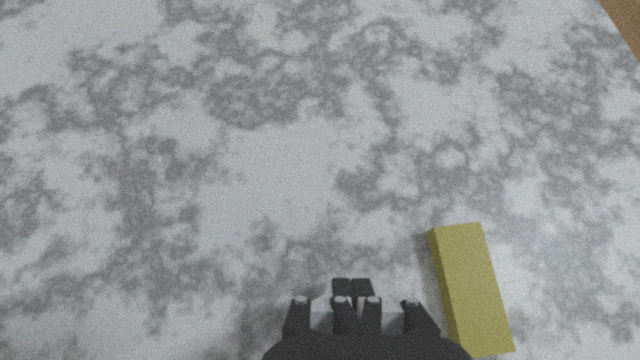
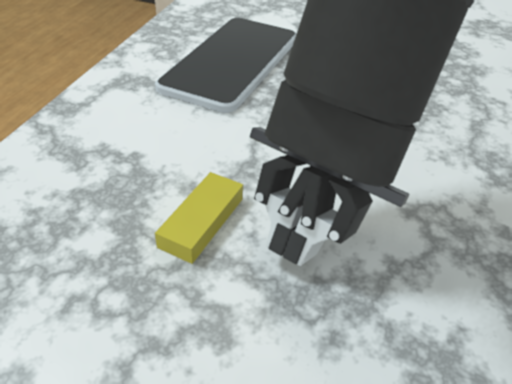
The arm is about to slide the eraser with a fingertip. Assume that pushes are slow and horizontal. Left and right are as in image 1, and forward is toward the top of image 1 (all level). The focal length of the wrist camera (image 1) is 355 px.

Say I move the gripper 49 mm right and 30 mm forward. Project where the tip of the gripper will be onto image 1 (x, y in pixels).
(449, 238)

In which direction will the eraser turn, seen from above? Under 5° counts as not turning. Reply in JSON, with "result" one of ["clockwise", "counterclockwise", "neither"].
{"result": "clockwise"}
